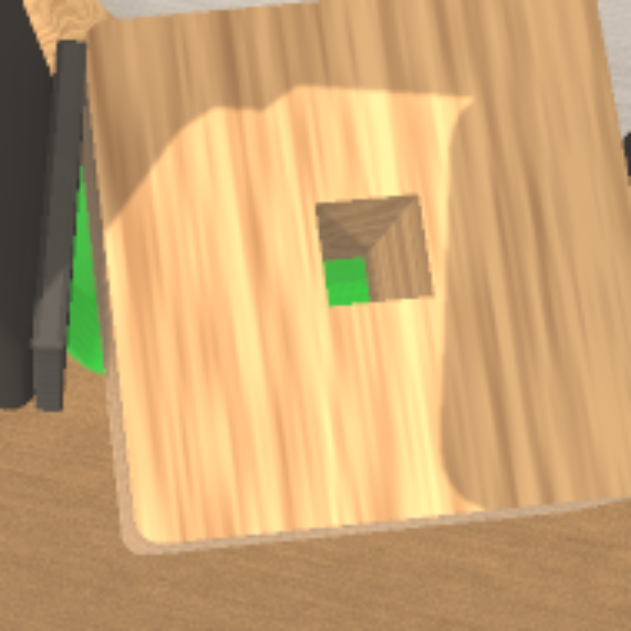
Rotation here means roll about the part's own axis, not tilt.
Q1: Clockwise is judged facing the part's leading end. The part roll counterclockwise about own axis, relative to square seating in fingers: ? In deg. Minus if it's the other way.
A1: -10
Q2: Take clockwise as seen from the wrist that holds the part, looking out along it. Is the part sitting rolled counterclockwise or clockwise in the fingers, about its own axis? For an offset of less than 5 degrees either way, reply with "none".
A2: Counterclockwise
